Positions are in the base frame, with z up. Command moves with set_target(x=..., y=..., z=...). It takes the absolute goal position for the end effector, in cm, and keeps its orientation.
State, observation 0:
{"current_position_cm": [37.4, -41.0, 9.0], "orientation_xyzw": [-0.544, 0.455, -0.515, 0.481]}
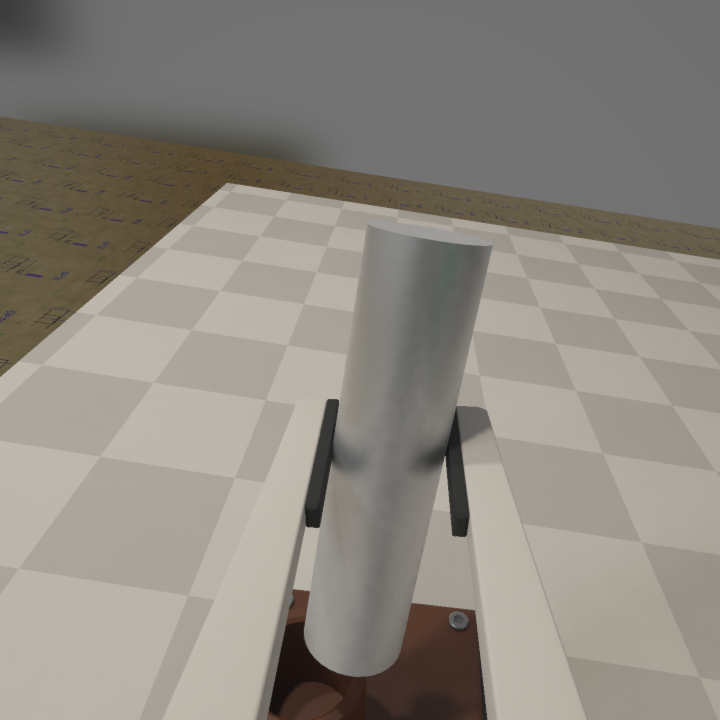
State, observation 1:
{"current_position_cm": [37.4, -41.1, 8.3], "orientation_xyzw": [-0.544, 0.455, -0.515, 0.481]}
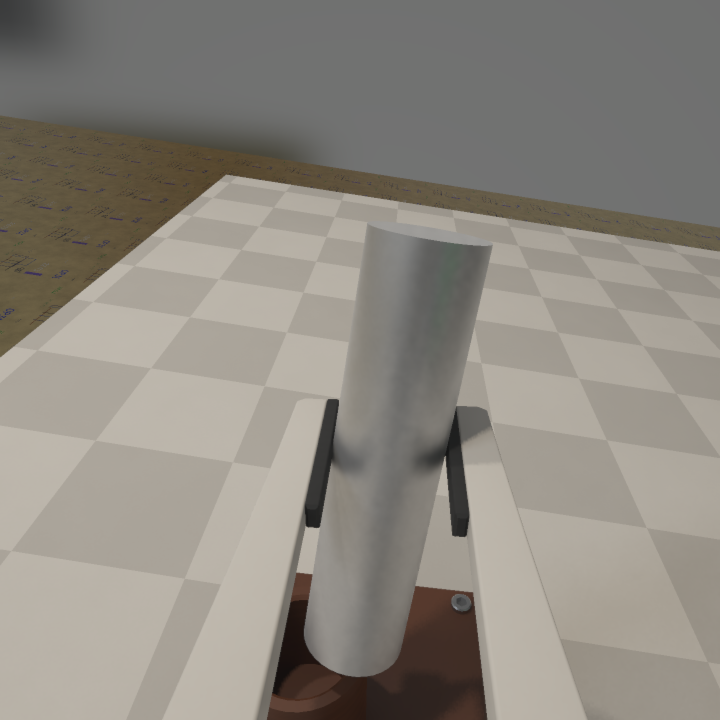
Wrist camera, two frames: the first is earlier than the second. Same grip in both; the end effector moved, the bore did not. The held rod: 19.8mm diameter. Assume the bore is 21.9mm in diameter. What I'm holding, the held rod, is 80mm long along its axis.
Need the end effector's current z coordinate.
8.3

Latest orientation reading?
[-0.544, 0.455, -0.515, 0.481]

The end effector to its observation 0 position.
set_target(x=37.4, y=-41.0, z=9.0)
